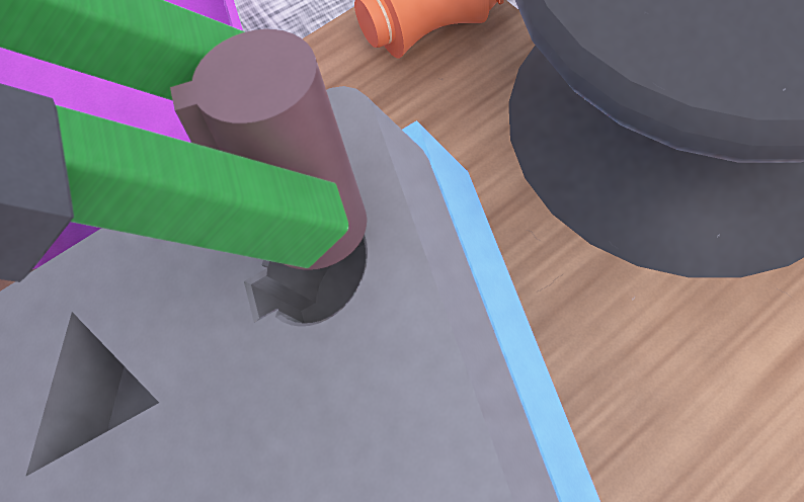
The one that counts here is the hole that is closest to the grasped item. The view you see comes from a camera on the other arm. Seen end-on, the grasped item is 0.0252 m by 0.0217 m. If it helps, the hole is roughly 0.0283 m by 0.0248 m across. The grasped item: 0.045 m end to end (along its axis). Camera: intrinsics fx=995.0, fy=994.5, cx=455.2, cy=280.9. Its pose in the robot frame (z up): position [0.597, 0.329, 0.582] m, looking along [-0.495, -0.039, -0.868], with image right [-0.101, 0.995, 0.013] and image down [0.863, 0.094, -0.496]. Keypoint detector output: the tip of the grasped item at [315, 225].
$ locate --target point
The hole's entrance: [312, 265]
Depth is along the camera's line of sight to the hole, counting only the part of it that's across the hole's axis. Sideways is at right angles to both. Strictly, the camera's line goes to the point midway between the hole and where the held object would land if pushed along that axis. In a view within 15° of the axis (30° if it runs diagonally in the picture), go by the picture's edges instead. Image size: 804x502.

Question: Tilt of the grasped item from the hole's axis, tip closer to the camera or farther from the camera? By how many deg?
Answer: 8 deg farther

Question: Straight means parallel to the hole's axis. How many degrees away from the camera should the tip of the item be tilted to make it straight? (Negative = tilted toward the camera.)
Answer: -8°
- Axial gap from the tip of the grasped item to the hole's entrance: 4.2 mm
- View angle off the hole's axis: 40 deg
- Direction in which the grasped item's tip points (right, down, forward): [0.12, 0.53, 0.84]

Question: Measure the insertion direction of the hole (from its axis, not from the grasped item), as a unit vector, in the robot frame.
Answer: [-0.18, 0.42, -0.89]

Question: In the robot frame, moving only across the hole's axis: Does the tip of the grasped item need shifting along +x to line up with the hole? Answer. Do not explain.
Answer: Yes
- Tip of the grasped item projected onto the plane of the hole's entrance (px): [326, 233]

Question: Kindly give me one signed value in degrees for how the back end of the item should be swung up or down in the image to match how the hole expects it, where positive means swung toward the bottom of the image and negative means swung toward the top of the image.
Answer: +20°

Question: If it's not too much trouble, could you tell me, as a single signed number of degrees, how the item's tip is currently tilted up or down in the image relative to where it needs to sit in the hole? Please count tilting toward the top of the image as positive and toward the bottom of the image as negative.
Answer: -20°
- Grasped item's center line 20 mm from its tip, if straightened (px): [258, 187]
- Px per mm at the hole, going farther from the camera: 3.7

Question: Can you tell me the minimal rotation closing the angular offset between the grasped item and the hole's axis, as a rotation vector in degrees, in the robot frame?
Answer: [18, 12, 2]
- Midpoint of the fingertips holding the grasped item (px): [300, 155]
